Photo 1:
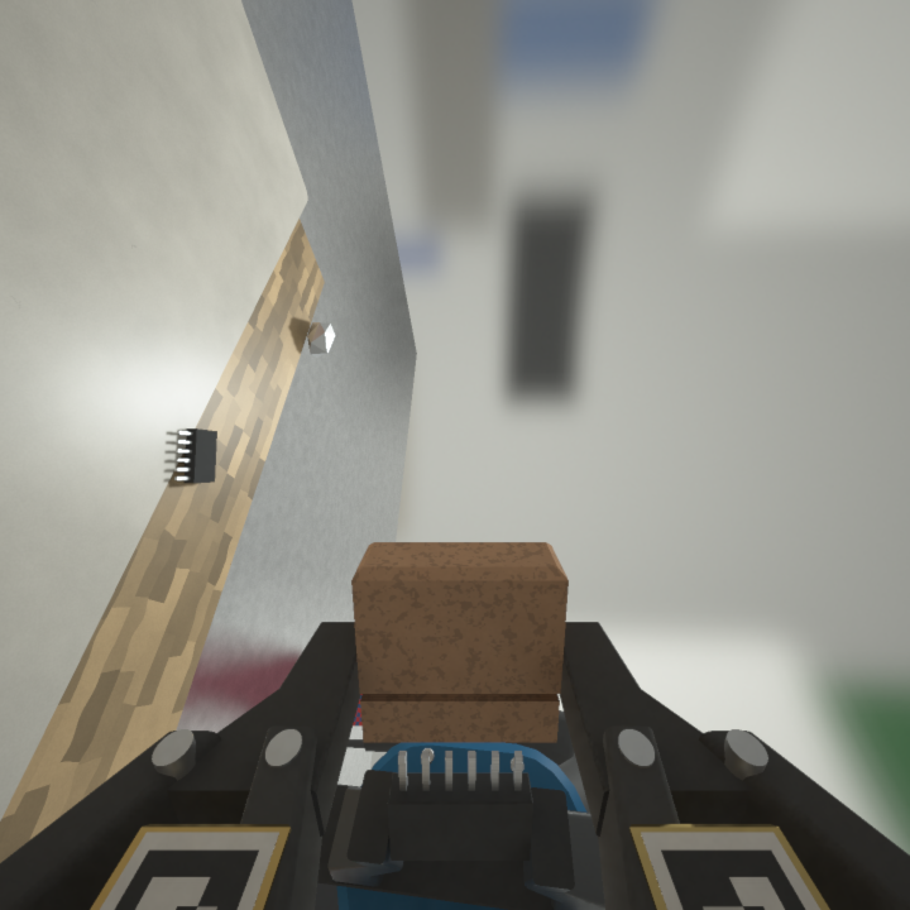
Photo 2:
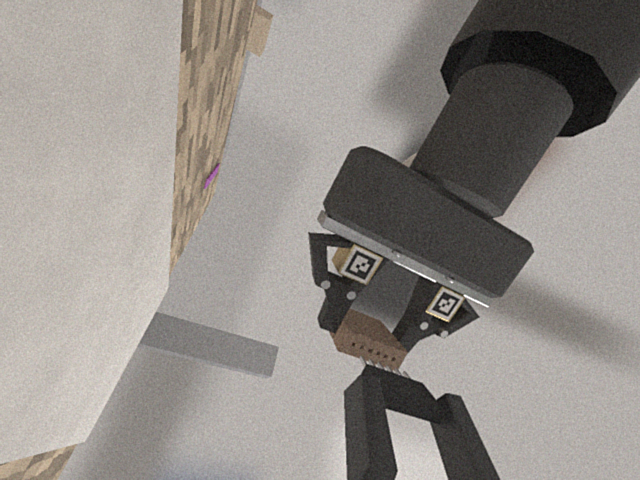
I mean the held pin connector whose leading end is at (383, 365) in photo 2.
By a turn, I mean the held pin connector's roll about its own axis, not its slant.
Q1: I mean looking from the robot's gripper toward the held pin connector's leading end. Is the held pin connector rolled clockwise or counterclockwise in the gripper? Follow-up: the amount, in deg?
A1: Clockwise, 6°
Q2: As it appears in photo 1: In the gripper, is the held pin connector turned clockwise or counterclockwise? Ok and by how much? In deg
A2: Counterclockwise, 6°
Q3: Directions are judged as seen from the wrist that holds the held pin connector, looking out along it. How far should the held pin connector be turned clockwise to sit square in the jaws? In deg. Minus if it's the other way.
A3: -6
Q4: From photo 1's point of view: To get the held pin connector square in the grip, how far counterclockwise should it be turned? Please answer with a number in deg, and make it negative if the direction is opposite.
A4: -6
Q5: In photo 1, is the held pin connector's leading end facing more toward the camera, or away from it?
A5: Toward
